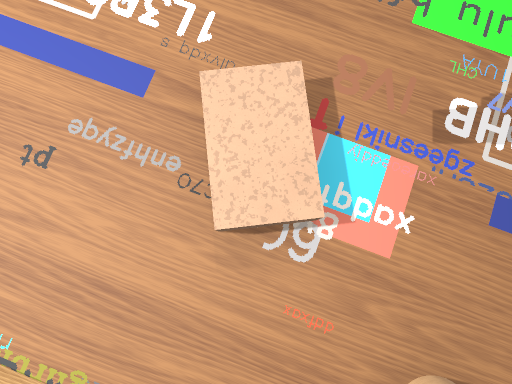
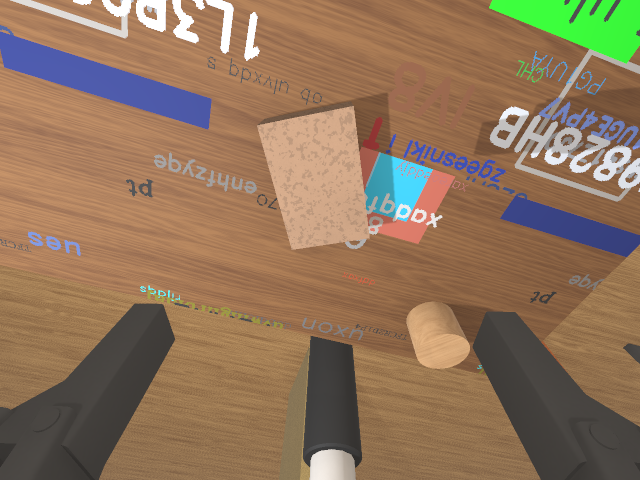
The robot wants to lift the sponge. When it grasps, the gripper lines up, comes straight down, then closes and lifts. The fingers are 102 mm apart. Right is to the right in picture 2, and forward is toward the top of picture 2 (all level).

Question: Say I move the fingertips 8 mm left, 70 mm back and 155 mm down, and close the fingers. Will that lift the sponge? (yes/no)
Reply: no

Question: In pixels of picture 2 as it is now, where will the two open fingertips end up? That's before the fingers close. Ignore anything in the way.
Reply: (259, 250) and (373, 252)
